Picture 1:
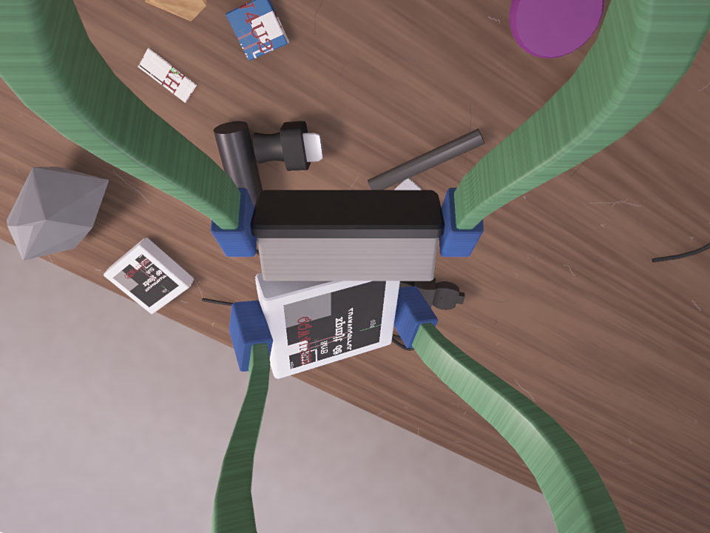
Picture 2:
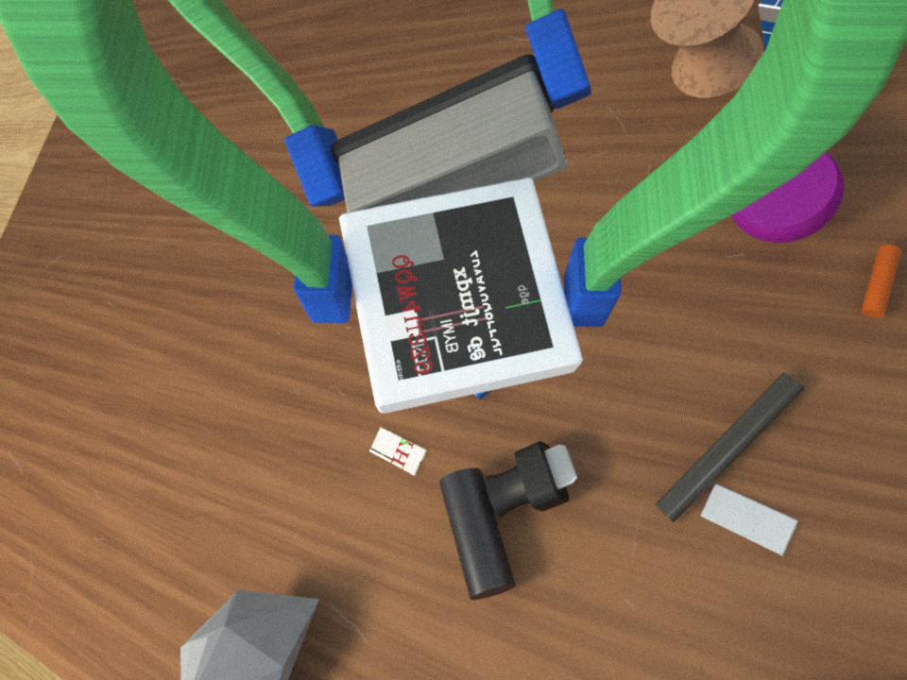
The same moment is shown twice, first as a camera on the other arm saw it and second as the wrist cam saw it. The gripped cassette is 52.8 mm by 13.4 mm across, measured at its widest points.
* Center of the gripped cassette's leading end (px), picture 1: (330, 268)
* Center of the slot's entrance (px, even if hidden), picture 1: (348, 262)
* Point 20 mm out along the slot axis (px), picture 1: (348, 302)
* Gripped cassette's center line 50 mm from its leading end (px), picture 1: (330, 346)
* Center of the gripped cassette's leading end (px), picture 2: (436, 205)
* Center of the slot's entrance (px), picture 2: (457, 190)
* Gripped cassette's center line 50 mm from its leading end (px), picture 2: (478, 380)
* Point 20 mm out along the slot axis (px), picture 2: (472, 253)
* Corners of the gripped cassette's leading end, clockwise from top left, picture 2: (340, 214), (530, 176), (525, 197), (347, 232)
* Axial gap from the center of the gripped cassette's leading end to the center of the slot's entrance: 2.3 mm
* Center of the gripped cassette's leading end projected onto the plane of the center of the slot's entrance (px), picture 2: (435, 198)
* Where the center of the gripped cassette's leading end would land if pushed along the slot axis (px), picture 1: (330, 263)
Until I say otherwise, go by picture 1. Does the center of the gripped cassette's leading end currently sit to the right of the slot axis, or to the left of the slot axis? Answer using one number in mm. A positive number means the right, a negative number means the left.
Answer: -6.6
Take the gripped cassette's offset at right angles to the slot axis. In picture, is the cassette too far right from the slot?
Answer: No
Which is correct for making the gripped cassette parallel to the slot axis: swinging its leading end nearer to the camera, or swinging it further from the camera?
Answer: Further
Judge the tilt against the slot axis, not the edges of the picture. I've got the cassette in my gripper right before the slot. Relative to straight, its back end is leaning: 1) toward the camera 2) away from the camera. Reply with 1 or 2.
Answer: 2
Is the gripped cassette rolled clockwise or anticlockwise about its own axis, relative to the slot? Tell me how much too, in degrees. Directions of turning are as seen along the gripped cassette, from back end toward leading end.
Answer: Clockwise, 21°
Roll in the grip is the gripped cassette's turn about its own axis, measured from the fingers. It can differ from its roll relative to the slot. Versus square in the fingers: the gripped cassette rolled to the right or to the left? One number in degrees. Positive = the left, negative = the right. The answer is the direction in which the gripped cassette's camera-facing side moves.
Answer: -2
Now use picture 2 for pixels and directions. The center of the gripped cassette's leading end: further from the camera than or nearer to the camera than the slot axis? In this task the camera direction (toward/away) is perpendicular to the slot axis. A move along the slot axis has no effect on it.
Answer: Further
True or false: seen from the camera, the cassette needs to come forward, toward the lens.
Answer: True
